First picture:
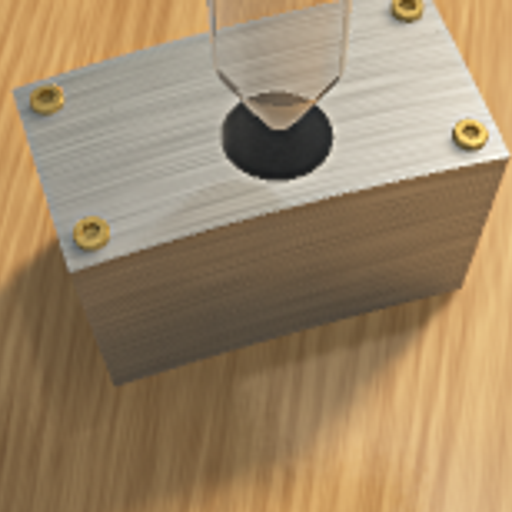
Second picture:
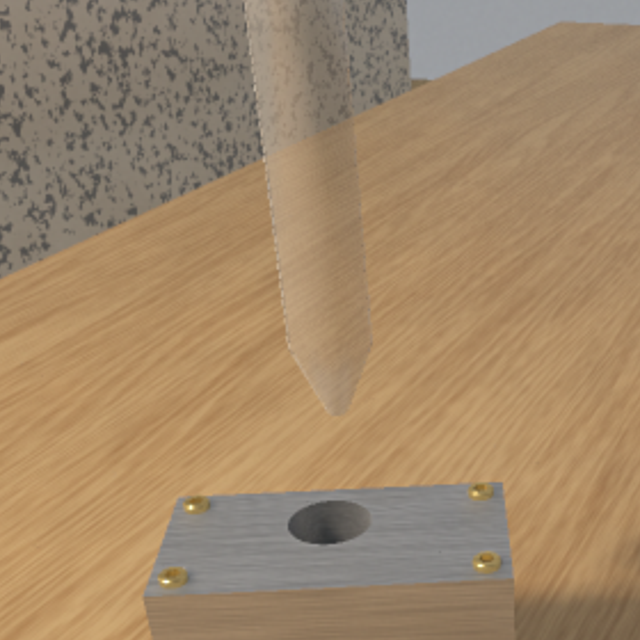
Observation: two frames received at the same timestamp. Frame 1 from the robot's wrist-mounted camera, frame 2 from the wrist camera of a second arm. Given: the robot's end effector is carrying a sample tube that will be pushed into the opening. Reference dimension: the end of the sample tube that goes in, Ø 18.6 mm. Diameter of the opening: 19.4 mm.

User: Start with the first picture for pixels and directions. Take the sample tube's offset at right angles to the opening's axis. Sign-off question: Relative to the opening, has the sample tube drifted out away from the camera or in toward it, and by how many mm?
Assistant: In toward the camera, 11.5 mm
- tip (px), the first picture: [279, 117]
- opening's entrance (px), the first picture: [276, 135]
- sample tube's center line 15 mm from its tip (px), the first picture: [279, 60]
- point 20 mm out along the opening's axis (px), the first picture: [276, 69]
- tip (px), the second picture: [337, 411]
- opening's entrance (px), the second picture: [329, 521]
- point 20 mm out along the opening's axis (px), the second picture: [321, 445]
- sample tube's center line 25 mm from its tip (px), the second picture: [326, 308]
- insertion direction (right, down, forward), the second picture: [0.02, 0.85, 0.53]
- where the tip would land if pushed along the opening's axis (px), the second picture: [346, 497]
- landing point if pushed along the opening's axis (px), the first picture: [278, 190]
